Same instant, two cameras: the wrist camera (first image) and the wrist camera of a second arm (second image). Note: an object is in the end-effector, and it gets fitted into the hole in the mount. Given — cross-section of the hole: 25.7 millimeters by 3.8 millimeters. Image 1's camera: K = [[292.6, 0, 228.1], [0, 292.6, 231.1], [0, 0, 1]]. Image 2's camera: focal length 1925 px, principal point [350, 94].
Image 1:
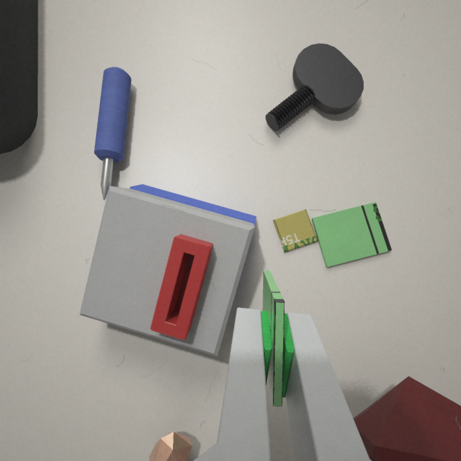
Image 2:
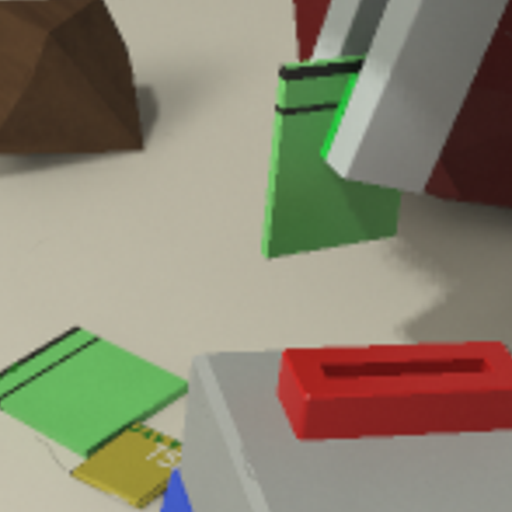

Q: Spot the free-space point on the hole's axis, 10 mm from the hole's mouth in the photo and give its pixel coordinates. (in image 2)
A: [417, 307]
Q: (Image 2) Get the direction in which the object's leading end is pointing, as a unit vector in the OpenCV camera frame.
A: [-0.11, 0.92, 0.37]
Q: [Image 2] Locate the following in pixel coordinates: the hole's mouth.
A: [407, 367]
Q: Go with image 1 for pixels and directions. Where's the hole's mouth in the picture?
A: [179, 289]
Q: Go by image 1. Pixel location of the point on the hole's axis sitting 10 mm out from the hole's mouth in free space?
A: [172, 298]
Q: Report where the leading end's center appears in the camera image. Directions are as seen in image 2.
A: [329, 245]
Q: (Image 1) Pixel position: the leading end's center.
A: [265, 306]
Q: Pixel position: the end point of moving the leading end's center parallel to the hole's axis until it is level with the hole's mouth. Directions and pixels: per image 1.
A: [265, 301]
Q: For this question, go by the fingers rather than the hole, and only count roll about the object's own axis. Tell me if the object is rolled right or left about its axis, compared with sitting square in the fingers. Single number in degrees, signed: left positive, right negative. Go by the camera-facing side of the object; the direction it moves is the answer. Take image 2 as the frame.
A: -5
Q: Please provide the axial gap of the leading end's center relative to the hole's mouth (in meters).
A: 0.0045 m
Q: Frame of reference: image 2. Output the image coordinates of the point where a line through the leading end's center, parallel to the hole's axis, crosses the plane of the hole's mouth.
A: [325, 270]
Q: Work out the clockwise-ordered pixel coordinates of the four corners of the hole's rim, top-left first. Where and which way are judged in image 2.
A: [320, 363], [484, 356], [493, 370], [327, 377]
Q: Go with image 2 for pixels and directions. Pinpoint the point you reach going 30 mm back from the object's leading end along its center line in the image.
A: [350, 70]
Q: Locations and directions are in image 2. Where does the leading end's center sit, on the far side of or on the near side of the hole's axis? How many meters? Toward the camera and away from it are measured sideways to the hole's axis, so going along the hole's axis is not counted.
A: far side, 0.0260 m
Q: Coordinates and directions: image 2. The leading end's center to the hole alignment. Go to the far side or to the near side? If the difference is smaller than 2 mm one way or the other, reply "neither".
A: near side
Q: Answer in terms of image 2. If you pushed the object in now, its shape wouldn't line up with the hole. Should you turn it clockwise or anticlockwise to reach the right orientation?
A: Turn it clockwise.
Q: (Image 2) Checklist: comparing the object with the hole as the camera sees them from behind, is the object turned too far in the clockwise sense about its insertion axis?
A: No
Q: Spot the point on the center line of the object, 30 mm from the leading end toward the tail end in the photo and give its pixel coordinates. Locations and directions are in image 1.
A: [277, 350]
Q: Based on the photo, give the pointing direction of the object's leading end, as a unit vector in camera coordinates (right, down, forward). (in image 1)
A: [0.04, -0.08, 1.00]
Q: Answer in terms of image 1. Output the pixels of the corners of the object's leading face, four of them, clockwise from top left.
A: [263, 270], [269, 270], [268, 341], [262, 341]
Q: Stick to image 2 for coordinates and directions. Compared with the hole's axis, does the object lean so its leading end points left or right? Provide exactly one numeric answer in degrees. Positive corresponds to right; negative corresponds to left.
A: 1
